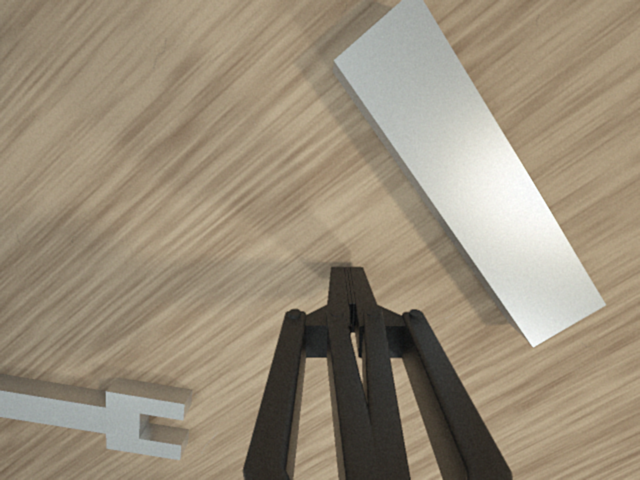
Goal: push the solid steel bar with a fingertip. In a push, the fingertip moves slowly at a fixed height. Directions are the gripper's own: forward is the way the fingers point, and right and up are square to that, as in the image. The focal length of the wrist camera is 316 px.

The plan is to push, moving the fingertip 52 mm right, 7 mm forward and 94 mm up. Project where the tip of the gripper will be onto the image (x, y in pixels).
[478, 66]

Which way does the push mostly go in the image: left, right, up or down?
up

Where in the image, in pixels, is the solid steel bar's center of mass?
[472, 191]

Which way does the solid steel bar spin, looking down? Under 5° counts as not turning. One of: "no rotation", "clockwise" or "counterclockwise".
clockwise
